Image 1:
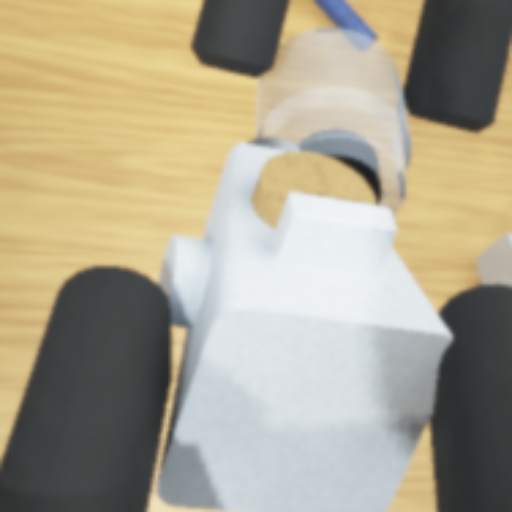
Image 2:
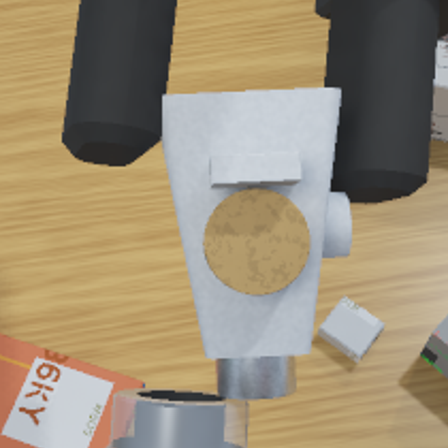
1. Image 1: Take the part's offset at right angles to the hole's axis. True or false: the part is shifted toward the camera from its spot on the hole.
True
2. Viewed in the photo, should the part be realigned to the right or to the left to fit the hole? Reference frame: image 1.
Right
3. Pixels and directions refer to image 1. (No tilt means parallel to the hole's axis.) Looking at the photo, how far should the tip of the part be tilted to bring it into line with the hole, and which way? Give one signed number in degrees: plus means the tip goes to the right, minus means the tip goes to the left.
7°
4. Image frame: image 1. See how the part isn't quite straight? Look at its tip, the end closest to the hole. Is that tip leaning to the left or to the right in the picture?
Left
